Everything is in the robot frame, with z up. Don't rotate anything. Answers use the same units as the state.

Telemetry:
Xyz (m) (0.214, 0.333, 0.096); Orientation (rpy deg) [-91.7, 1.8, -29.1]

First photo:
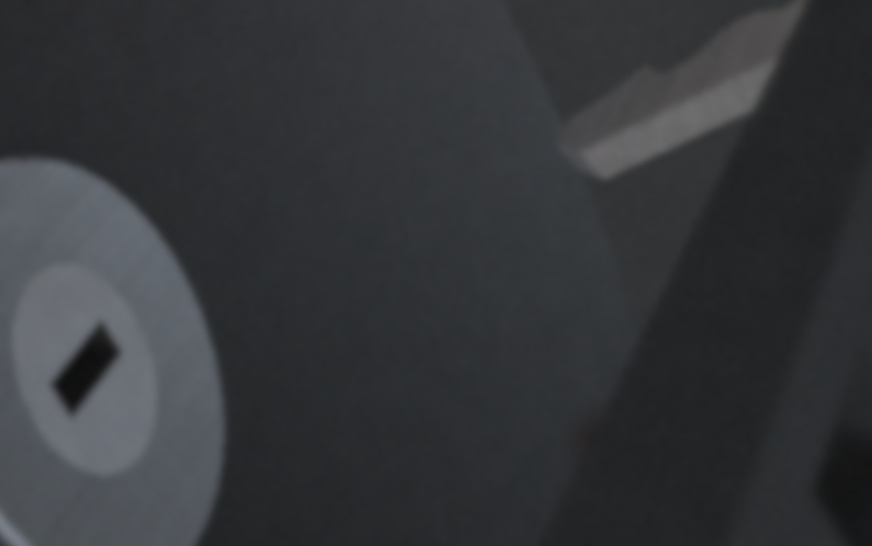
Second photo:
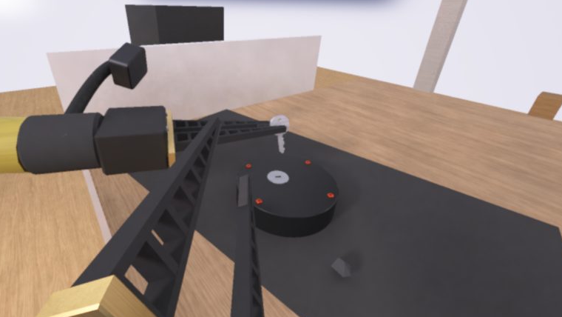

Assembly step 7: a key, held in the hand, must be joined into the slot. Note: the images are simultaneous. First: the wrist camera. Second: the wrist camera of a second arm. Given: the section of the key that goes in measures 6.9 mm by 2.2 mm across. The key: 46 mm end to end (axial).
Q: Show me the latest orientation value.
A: [-91.7, 1.8, -29.1]
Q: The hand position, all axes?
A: (0.214, 0.333, 0.096)
